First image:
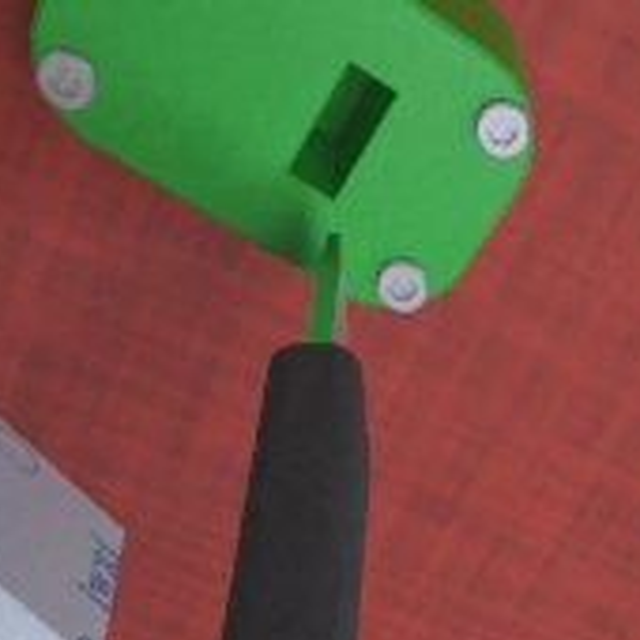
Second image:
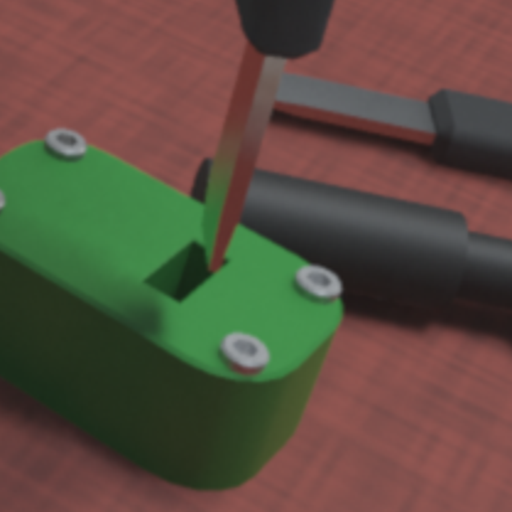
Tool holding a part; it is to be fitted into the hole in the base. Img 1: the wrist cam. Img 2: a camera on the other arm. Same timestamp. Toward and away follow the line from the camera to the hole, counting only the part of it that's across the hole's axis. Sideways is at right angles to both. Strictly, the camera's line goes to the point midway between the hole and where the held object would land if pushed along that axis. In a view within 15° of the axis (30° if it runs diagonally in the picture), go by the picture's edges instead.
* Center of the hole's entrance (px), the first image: [341, 133]
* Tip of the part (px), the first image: [338, 278]
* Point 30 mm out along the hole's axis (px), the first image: [337, 250]
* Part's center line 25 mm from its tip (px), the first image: [325, 384]
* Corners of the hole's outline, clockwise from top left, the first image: [350, 62], [397, 94], [333, 201], [286, 172]
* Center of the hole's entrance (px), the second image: [186, 269]
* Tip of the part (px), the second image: [209, 247]
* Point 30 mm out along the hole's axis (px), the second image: [248, 81]
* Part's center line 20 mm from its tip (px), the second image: [248, 113]
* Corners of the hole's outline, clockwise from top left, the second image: [141, 280], [193, 238], [230, 259], [179, 302]
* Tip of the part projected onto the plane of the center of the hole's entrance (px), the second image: [185, 320]
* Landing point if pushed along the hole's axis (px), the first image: [339, 233]
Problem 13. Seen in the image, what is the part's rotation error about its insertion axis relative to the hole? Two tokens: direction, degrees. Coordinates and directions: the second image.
anticlockwise 34
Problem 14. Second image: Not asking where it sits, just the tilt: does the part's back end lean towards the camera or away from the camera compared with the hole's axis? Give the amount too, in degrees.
0°
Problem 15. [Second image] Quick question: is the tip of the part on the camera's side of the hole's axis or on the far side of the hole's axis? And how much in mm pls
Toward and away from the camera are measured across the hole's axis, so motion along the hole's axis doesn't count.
10.9 mm to the camera's side
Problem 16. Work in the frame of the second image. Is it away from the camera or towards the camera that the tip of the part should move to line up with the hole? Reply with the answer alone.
Away
